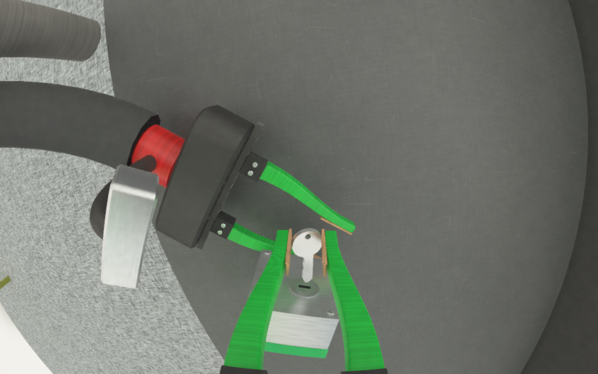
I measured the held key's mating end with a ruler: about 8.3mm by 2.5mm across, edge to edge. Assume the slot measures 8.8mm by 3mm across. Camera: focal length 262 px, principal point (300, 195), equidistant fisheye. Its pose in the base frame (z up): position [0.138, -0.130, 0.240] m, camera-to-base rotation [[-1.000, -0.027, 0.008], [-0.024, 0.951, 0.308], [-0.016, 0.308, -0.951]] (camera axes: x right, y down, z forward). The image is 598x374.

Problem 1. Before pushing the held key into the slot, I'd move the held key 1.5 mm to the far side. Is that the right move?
No. Swing the held key's rear end 9 degrees right and 10 degrees to the far side, pivoting on its leading end. Roll it 19 degrees clockwise, as seen from its rear end. Then make that move, and guide it straight in.
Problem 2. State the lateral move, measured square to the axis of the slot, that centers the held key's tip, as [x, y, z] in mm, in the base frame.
[0.0, 0.0, -1.5]
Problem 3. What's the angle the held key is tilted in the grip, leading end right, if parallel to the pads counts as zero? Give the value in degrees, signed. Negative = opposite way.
0
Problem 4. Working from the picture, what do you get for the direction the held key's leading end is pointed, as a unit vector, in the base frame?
[-0.02, 0.99, -0.15]
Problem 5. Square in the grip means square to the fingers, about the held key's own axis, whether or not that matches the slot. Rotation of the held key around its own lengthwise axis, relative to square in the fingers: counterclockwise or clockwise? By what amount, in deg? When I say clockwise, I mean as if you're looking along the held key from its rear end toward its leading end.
Hard to tell from this view: probably between 5 degrees clockwise and 30 degrees counterclockwise. A closer look or another angle would help.
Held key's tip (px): (306, 281)
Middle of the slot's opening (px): (304, 286)
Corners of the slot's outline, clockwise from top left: (298, 284), (310, 286), (310, 288), (298, 287)
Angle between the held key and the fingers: 90 degrees
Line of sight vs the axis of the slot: 53 degrees
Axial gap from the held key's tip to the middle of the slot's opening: 6.7 mm
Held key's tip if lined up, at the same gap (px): (306, 279)
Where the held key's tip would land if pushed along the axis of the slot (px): (304, 288)
